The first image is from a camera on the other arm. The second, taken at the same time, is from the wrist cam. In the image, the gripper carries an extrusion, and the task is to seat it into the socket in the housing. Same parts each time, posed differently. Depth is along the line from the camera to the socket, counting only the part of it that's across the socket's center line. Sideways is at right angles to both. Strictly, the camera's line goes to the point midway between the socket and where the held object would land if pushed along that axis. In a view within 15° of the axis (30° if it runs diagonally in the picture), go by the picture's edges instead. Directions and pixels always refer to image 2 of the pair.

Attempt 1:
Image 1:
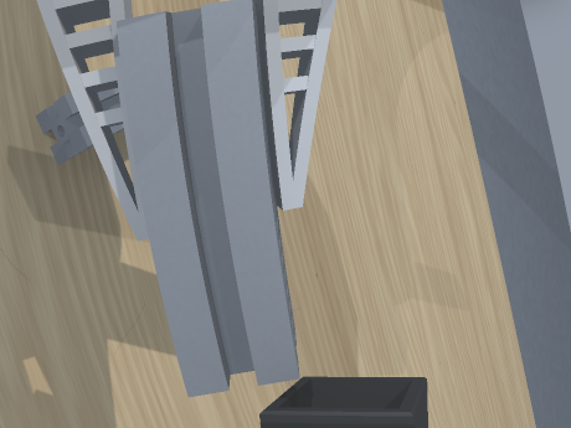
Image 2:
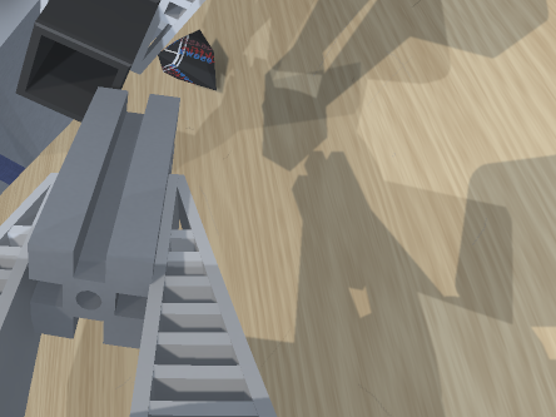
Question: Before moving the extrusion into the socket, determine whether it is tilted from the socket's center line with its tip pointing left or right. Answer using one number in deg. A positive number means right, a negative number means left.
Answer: -1
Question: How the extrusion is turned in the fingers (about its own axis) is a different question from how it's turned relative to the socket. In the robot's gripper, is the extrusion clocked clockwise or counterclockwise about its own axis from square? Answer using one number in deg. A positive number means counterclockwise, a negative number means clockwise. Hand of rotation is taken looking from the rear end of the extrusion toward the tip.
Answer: -9
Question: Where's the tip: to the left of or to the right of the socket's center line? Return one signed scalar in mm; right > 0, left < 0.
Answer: 15
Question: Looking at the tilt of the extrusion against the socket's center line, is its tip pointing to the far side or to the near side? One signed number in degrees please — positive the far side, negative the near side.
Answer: 18
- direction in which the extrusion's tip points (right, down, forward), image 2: [-0.01, -0.37, 0.93]
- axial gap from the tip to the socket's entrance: 4 mm

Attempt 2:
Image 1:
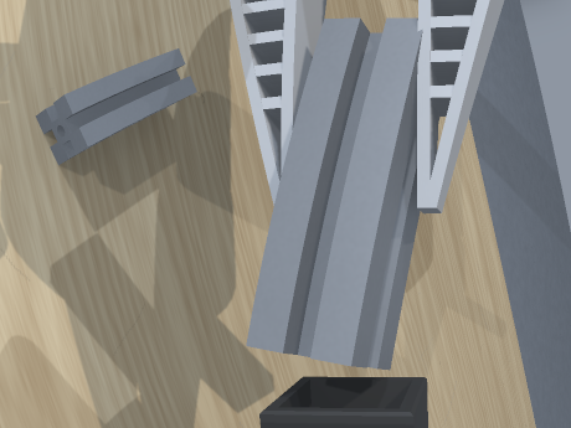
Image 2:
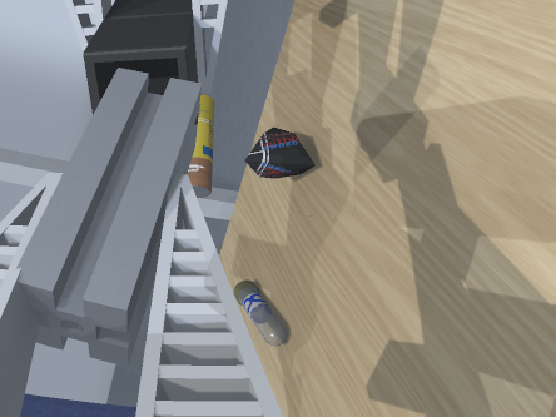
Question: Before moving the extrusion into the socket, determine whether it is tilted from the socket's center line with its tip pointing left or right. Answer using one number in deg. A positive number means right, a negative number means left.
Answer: 5
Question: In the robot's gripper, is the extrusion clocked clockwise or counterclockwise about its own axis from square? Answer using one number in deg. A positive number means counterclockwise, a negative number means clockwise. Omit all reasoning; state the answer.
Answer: -7
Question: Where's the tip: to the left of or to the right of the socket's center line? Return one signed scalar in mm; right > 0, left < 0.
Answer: 4
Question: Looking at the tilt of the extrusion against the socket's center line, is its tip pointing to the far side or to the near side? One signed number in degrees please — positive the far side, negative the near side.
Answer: -15
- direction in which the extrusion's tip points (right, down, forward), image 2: [0.16, -0.56, 0.81]
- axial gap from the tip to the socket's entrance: 5 mm
